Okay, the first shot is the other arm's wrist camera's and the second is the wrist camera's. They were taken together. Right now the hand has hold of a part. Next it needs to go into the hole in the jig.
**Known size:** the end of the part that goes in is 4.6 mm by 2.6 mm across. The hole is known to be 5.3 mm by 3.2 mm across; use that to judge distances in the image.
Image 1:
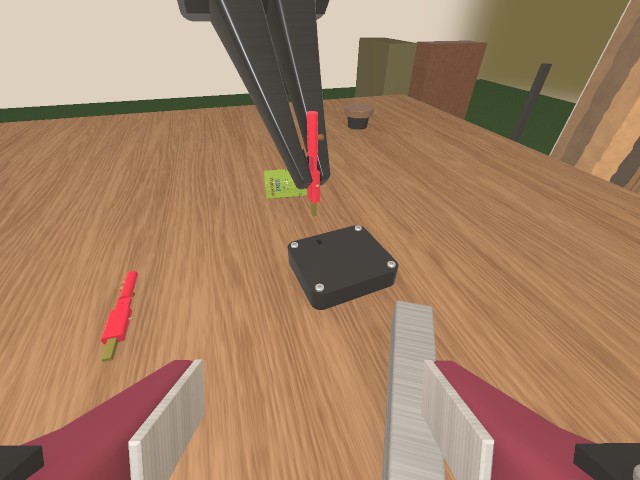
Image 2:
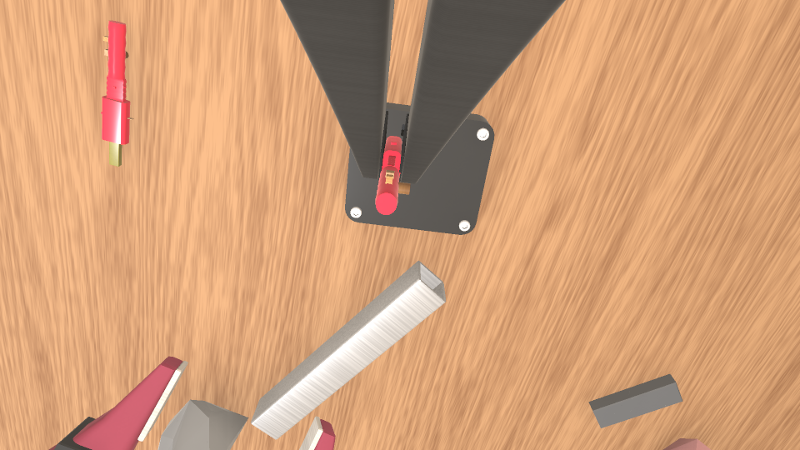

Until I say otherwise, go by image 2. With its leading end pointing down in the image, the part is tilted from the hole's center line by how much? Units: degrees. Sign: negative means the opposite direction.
0
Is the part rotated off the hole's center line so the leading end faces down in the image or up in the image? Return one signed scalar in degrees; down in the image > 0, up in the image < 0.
0
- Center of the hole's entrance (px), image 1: (319, 241)
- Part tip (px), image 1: (313, 214)
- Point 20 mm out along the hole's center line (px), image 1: (319, 219)
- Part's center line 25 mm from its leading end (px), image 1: (313, 180)
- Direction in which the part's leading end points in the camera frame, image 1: [-0.01, 0.78, 0.63]
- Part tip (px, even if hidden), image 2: (394, 142)
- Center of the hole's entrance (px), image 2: (405, 130)
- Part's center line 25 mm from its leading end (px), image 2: (391, 160)
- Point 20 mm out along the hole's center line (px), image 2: (404, 142)
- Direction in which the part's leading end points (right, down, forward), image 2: [0.01, -0.41, 0.91]
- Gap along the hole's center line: 24.6 mm
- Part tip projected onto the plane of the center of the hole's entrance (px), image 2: (395, 127)
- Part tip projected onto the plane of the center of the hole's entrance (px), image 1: (313, 242)
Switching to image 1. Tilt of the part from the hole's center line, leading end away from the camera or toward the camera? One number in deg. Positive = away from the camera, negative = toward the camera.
0
